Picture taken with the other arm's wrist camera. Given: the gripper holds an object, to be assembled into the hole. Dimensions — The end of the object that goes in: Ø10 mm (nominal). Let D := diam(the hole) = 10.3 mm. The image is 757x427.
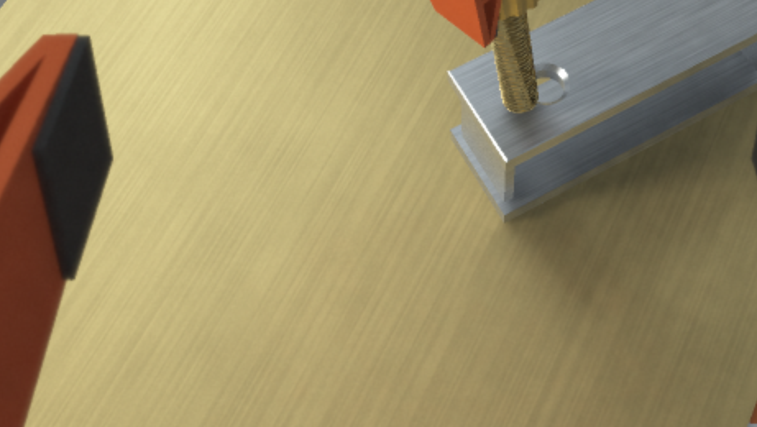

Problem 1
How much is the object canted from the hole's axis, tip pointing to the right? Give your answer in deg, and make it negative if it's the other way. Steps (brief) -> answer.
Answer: Tip at [520, 98]
30 mm back along its center line: [508, 28]
If it were straight, that would be at [523, 38]
The difference has a component of 15.4 px to the left
At about 4.08 px/mm, that's 15.4 / 4.08 = 3.8 mm
Its tail end leans asin(3.8 / 30) = 7° that way, so its tip points to the right
Final answer: 7

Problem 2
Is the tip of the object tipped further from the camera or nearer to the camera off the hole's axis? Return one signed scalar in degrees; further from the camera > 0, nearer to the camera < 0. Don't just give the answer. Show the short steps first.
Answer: Tip at [520, 98]
30 mm back along its center line: [508, 28]
If it were straight, that would be at [523, 38]
The difference has a component of 9.5 px further from the camera
At about 3.44 px/mm, that's 9.5 / 3.44 = 2.8 mm
Its tail end leans asin(2.8 / 30) = 5° that way, so its tip points nearer to the camera
Final answer: -5

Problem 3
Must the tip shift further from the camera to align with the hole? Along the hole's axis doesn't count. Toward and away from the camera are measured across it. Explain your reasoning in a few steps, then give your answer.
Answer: Tip at [520, 98], hole at [545, 83]
Gap along the axis ≈ 2.9 mm
Pushed straight in, it lands at [520, 104]
Its miss has a component of 22.0 px nearer to the camera
Scale that way ≈ 3.24 px/mm
Offset = 22.0 / 3.24 = 6.8 mm
Final answer: Yes

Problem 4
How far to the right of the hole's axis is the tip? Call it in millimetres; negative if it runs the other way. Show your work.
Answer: Tip at [520, 98], hole at [545, 83]
Gap along the axis ≈ 2.9 mm
Pushed straight in, it lands at [520, 104]
Its miss has a component of 24.1 px to the left
Scale that way ≈ 3.74 px/mm
Offset = 24.1 / 3.74 = 6.4 mm
Final answer: -6.4

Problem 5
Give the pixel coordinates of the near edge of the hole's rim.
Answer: [544, 100]

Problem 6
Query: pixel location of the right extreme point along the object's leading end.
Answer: [538, 98]

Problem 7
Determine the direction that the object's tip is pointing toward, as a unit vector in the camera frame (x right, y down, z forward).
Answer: [0.15, 0.60, 0.78]
